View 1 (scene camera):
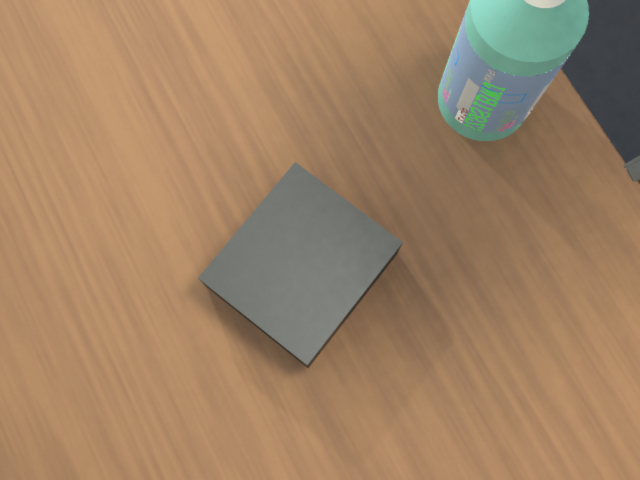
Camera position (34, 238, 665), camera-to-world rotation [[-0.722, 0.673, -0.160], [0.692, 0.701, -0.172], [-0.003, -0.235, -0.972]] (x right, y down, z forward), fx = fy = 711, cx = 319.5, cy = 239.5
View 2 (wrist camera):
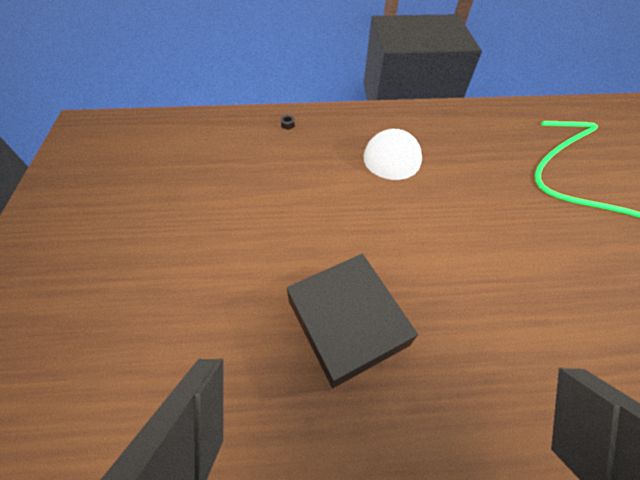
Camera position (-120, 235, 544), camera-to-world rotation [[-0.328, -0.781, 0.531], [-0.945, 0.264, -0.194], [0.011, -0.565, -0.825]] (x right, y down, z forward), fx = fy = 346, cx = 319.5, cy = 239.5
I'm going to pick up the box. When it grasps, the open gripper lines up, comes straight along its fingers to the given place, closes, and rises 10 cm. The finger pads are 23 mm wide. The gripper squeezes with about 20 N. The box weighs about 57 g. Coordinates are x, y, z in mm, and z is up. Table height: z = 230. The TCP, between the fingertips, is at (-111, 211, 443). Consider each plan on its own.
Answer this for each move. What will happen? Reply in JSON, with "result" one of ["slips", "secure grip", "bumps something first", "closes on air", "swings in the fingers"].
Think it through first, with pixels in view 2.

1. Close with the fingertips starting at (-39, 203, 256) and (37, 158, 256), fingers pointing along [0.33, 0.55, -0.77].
Open fingertips: (321, 349) and (338, 260)
Their height above the table: 26 mm
Way in: a finger hits the box at (343, 352).
Answer: {"result": "bumps something first"}

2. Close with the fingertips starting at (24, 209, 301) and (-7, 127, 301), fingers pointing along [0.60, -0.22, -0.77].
Open fingertips: (288, 261) and (397, 264)
Their height above the table: 71 mm
Way in: clear.
Between the pads: nothing. They close 43 mm short of it.
Answer: {"result": "closes on air"}

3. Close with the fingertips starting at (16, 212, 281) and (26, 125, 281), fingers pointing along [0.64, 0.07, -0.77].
Open fingertips: (289, 282) and (378, 246)
Their height above the table: 51 mm
Way in: clear.
Between the pads: nothing. They close 16 mm short of it.
Answer: {"result": "closes on air"}

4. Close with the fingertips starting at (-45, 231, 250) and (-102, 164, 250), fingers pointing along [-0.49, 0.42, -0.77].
Open fingertips: (290, 370) and (395, 413)
Their height above the table: 20 mm
Way in: clear.
The fingers overlap it by 24 mm from their tips.
They meet a corner or a slope.
That's too steep for friction to hold.
Answer: {"result": "slips"}

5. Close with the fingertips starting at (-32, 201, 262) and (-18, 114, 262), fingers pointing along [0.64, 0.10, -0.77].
Open fingertips: (320, 338) and (407, 293)
Their height above the table: 32 mm
Way in: a finger hits the box at (327, 353).
Answer: {"result": "bumps something first"}

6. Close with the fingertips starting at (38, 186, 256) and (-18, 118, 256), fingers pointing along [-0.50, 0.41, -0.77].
Open fingertips: (310, 267) and (400, 297)
Their height above the table: 26 mm
Way in: clear.
The fingers overlap it by 16 mm from their tips.
They meet a corner or a slope.
That's too steep for friction to hold.
Answer: {"result": "slips"}
